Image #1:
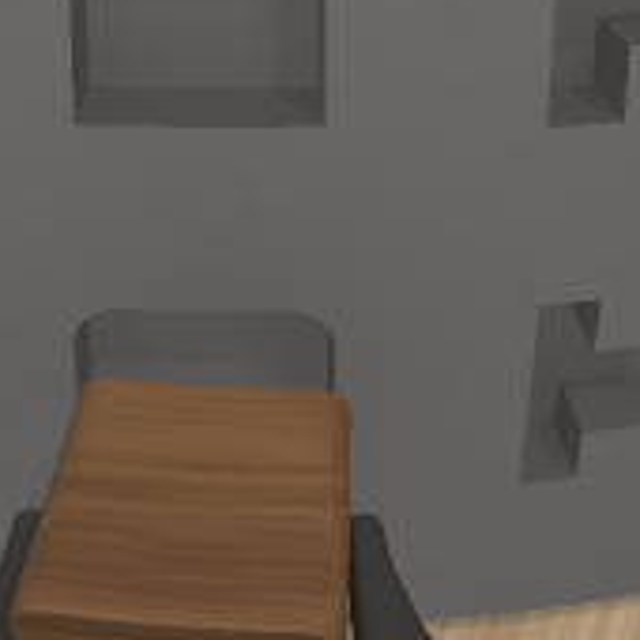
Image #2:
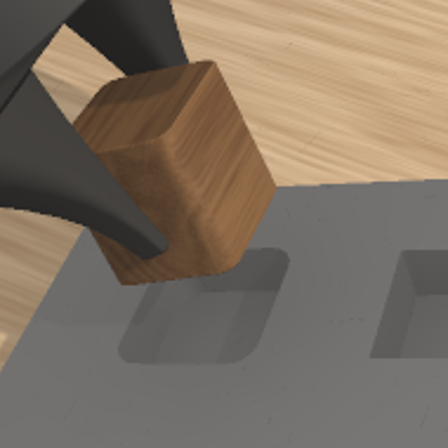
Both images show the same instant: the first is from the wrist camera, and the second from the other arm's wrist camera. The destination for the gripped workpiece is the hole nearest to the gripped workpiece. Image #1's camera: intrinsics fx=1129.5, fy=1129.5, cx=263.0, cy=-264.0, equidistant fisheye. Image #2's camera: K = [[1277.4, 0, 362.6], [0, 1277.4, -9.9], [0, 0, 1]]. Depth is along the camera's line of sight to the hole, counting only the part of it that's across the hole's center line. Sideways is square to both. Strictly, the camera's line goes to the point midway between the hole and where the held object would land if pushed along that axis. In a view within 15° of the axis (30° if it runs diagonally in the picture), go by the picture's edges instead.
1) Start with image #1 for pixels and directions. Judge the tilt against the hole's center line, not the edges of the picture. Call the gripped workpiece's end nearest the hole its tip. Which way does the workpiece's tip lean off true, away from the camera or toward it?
Toward

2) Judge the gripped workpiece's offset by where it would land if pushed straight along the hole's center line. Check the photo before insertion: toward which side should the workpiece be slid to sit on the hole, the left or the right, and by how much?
The left, 1.6 mm

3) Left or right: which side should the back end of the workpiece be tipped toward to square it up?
Right

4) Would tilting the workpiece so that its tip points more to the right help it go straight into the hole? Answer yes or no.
no

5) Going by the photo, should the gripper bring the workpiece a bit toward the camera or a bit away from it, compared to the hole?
A bit away from the camera, 8.2 mm.

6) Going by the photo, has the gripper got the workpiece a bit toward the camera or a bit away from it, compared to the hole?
A bit toward the camera, 8.2 mm.

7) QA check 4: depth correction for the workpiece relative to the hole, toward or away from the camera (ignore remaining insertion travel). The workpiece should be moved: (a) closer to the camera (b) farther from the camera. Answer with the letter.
b
